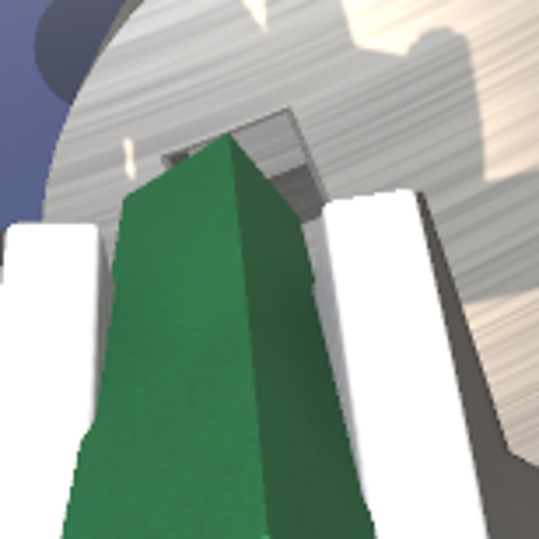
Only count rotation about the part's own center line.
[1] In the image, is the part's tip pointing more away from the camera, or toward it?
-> Away
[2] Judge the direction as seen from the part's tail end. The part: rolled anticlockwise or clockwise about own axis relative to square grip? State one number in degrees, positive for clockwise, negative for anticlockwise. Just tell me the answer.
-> -31
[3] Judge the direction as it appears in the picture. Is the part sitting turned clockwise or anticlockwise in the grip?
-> Anticlockwise
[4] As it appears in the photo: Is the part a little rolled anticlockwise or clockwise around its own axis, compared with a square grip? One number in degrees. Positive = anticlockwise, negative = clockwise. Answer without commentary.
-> 31
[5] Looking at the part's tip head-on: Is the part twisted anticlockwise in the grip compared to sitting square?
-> No
